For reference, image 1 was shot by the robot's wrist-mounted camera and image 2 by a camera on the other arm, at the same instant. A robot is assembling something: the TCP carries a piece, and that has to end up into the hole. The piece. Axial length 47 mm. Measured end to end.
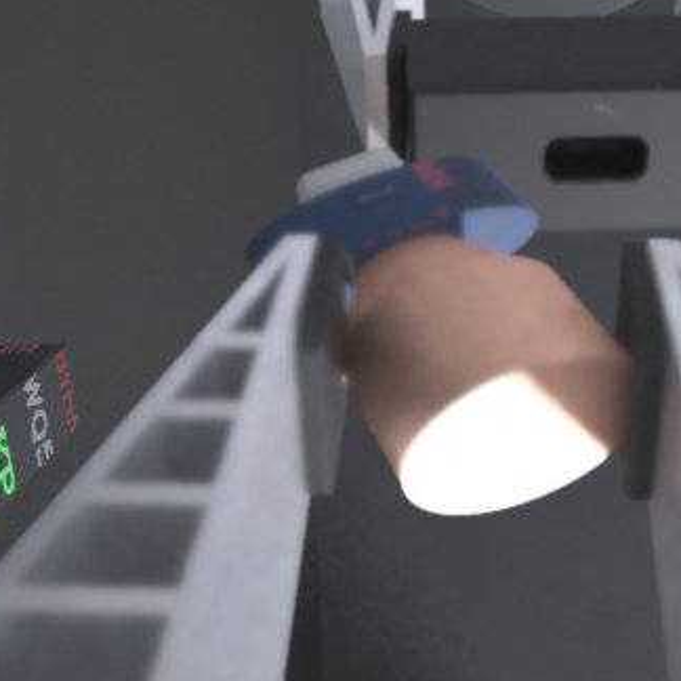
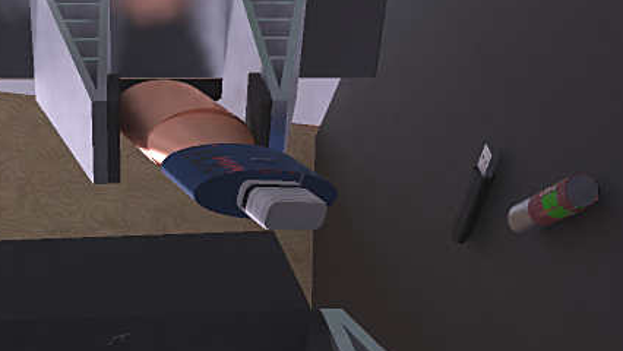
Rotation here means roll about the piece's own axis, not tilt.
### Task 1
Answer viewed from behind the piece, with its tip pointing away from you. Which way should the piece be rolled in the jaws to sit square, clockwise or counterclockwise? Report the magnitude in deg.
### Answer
Clockwise, 11°
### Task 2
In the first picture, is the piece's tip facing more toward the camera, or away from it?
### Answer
Away
